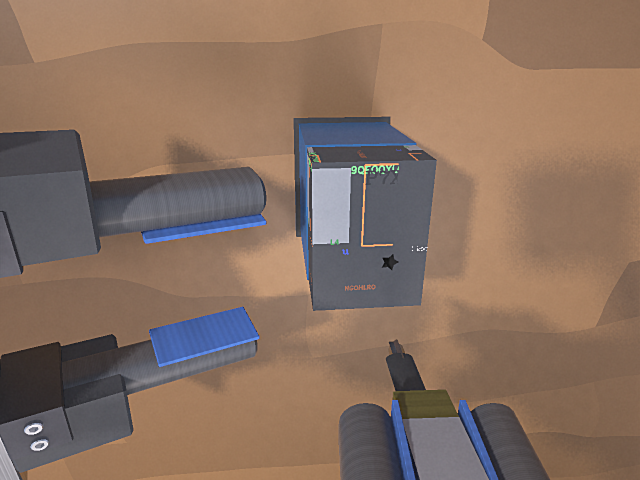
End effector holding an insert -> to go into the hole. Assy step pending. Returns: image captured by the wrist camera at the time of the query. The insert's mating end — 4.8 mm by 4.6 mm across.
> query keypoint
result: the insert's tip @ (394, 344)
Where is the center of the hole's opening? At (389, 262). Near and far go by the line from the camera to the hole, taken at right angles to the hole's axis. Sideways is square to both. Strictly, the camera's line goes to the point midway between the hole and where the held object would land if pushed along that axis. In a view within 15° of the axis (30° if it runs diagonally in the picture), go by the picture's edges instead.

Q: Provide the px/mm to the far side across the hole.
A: 2.7
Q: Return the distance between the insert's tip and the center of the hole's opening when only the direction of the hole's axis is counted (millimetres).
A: 8.0
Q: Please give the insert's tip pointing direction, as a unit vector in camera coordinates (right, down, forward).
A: [-0.05, -0.35, 0.94]
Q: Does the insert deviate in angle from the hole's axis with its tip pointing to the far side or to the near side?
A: Far side
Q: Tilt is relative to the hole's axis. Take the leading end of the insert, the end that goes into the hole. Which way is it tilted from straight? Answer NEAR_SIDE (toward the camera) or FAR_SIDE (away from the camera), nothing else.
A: FAR_SIDE
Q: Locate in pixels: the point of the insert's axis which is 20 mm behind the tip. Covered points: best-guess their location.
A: (408, 384)
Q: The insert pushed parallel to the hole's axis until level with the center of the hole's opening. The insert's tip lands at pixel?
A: (388, 329)
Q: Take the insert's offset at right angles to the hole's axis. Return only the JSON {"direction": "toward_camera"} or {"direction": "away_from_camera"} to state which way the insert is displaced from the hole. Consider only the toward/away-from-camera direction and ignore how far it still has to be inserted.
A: {"direction": "away_from_camera"}
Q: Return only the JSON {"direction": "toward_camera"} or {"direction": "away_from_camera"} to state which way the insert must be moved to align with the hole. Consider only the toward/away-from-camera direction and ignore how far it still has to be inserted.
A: {"direction": "toward_camera"}
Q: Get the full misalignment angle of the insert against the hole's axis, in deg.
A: 4
